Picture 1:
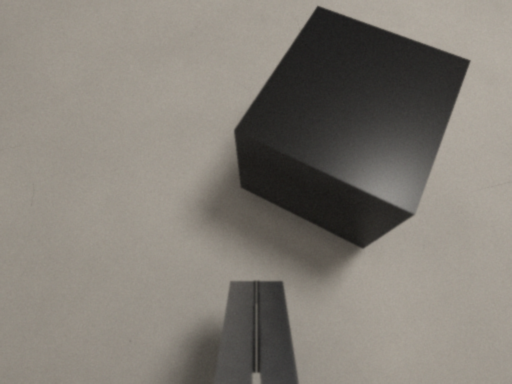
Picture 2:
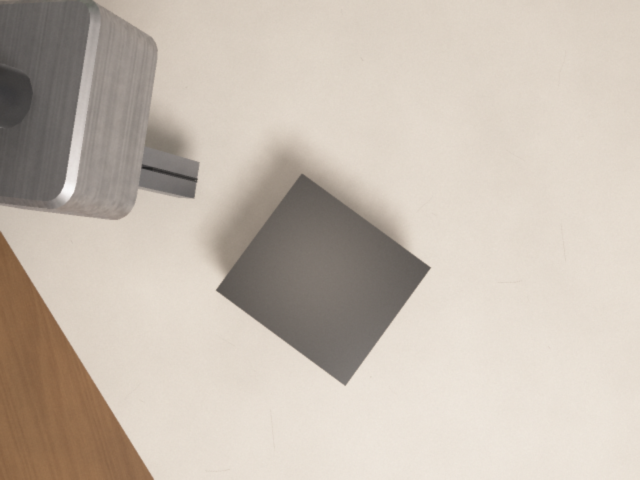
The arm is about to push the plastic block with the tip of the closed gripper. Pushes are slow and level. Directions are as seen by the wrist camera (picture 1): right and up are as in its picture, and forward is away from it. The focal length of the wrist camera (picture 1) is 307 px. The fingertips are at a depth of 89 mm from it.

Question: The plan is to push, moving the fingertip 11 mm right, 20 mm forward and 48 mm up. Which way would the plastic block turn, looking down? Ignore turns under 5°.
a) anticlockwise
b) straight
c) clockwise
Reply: c

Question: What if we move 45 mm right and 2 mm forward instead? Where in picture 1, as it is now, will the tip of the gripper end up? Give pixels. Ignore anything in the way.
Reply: (407, 292)

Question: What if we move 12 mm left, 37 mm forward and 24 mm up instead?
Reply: (227, 205)
